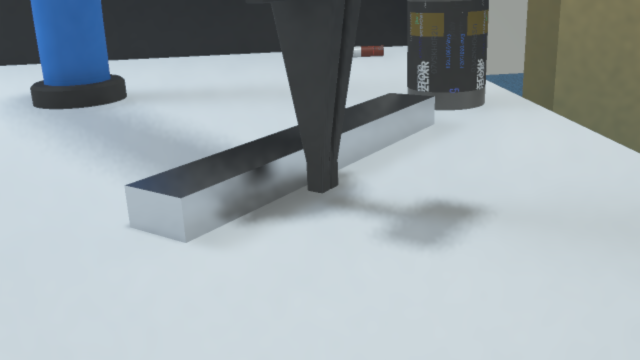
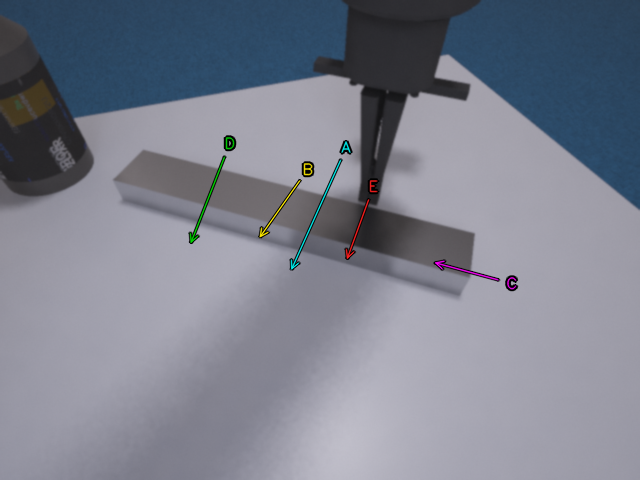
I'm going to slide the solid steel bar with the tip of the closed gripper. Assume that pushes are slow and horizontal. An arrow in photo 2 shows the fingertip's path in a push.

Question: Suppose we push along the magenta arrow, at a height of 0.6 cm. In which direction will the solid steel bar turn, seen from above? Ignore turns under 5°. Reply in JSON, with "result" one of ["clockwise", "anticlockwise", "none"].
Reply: {"result": "none"}
